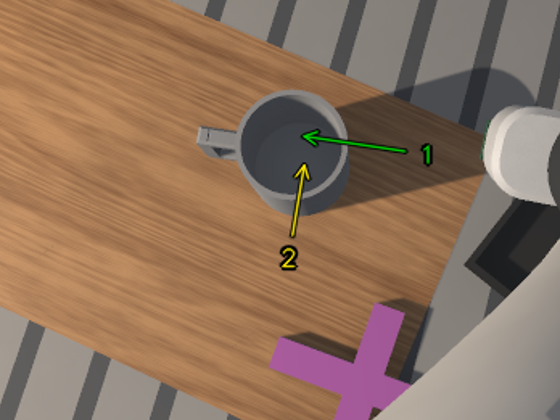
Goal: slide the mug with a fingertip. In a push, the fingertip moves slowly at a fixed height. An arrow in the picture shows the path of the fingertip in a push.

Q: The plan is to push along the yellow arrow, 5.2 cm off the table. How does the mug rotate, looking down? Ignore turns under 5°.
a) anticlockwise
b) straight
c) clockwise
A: a
